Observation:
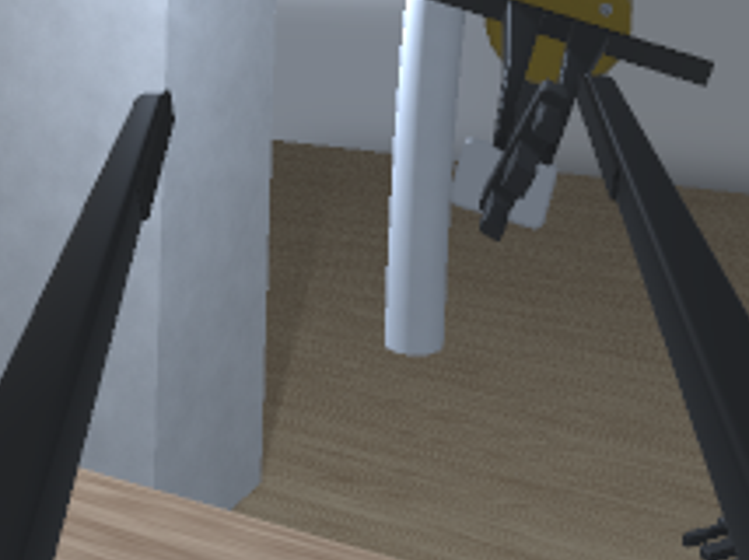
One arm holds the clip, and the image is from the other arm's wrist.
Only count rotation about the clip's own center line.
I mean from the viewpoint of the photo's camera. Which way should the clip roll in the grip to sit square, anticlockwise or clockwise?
Anticlockwise
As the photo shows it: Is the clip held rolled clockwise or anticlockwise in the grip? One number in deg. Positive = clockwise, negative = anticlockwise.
+11
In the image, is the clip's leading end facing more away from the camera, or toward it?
Toward
